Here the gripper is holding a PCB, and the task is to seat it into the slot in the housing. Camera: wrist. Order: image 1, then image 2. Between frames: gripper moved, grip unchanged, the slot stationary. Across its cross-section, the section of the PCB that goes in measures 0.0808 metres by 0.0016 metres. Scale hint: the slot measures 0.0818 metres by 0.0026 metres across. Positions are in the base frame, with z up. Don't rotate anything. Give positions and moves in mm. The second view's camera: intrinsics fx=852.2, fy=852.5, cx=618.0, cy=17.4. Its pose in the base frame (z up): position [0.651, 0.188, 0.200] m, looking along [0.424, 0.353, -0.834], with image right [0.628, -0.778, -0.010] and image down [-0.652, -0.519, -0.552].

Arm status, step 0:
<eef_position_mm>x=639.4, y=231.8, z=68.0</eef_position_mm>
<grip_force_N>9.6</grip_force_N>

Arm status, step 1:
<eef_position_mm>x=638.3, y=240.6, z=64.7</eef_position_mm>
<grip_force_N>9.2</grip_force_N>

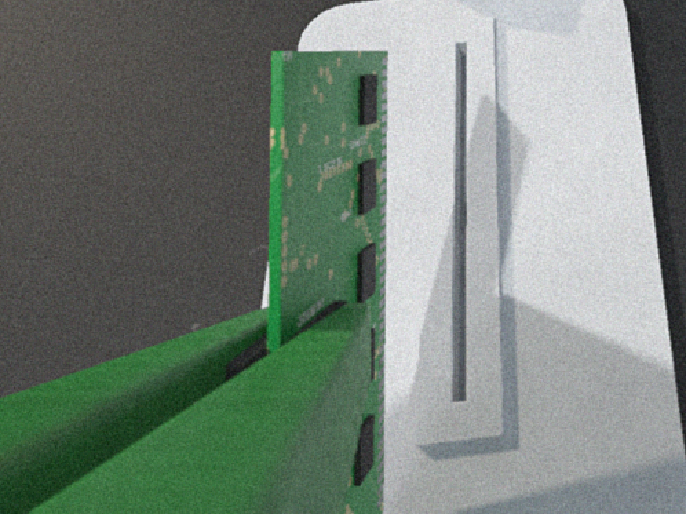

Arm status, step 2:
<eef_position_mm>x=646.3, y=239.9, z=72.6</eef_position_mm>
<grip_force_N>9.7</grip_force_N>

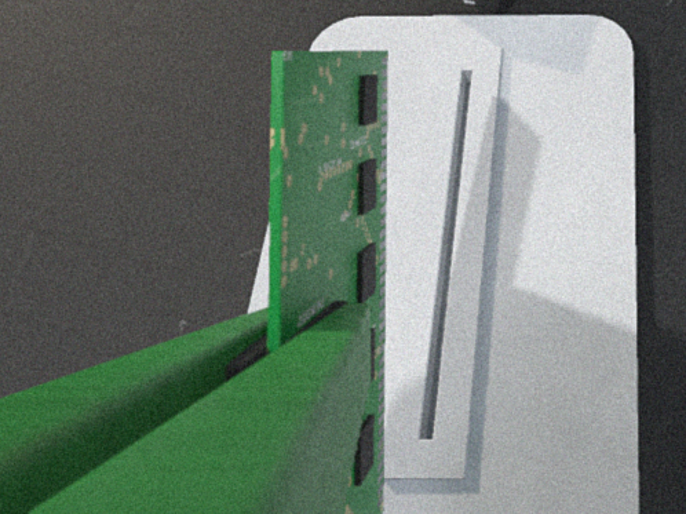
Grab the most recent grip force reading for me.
9.7 N

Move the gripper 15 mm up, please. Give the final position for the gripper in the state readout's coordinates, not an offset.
x=646.3, y=239.9, z=87.6

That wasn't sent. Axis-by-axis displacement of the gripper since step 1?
x=8.0, y=-0.7, z=7.9

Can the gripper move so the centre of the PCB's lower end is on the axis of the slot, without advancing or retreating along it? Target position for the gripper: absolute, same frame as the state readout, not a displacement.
x=663.9, y=248.1, z=72.6
